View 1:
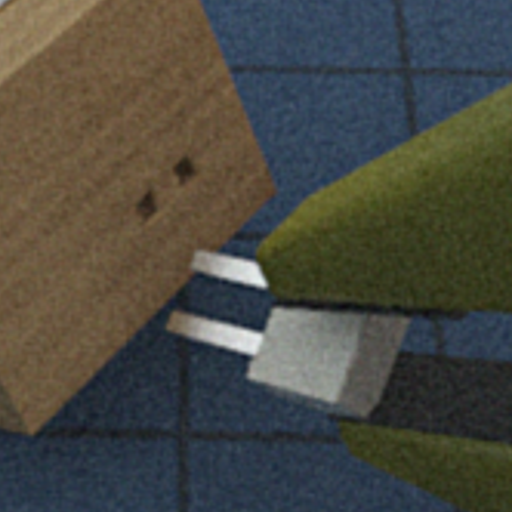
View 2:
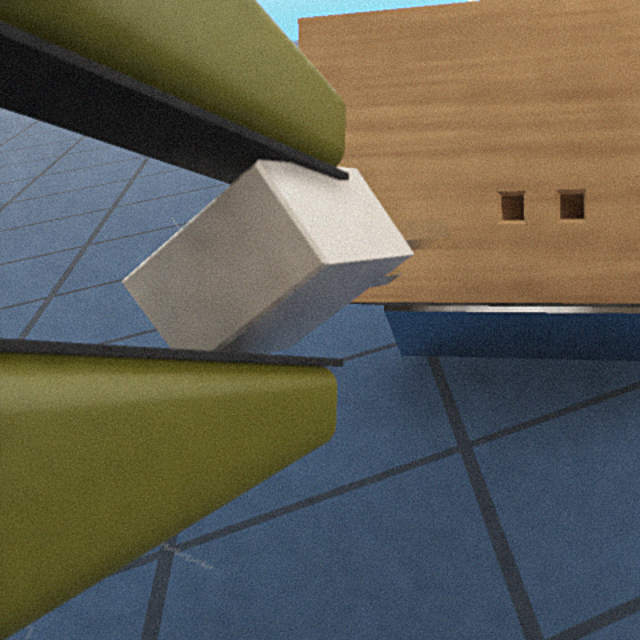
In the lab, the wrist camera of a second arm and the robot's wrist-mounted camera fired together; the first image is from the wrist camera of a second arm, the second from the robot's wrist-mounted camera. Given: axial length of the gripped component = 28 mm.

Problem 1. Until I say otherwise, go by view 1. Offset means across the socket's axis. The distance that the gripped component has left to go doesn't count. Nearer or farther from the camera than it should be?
nearer

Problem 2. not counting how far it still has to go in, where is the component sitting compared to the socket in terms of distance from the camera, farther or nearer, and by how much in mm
nearer, 5 mm

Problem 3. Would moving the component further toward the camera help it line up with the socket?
No

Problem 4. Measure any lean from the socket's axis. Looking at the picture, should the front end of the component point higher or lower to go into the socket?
lower

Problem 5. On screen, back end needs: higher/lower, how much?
Higher, 6°

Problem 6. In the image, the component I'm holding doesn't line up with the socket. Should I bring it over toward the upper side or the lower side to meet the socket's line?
upper

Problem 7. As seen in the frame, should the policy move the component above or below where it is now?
Above

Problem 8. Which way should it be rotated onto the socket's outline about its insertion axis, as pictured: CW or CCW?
CW

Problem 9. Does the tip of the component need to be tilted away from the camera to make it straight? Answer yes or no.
yes

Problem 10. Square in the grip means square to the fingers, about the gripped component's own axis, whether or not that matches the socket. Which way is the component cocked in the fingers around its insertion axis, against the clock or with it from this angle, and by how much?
Against the clock, 32°

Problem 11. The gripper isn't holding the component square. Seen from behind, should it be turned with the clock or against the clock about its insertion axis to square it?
It should be turned with the clock.

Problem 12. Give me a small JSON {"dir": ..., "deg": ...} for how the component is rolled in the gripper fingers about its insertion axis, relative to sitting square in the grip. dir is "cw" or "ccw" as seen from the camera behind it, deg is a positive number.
{"dir": "ccw", "deg": 32}
